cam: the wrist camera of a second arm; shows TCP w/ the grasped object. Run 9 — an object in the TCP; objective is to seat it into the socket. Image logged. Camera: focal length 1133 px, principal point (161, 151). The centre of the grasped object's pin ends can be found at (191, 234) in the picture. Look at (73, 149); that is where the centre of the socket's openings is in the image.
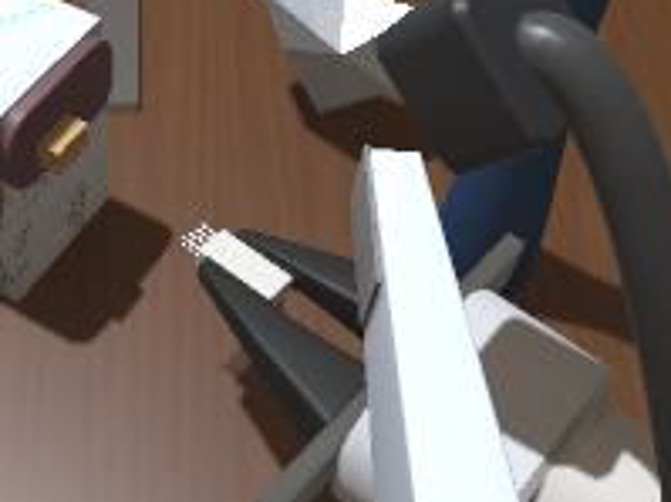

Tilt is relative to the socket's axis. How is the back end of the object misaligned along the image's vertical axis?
Tilted down
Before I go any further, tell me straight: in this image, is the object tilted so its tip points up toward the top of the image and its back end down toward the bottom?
Yes
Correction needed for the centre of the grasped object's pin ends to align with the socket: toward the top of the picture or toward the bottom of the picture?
Up
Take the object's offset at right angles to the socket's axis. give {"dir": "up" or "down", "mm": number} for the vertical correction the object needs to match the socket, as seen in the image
{"dir": "up", "mm": 7}
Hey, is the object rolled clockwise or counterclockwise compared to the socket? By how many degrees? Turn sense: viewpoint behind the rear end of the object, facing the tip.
Can't tell exactly from this view: probably between 30 degrees clockwise and 22 degrees counterclockwise. I'd look again from closer, or from another side.
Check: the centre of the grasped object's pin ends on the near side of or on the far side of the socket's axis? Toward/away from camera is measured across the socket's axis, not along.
Far side
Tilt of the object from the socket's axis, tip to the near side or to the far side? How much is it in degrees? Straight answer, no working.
Far side, 5 degrees
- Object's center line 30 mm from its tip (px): (275, 293)
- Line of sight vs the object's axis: 68 degrees
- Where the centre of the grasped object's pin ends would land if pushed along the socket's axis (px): (77, 177)
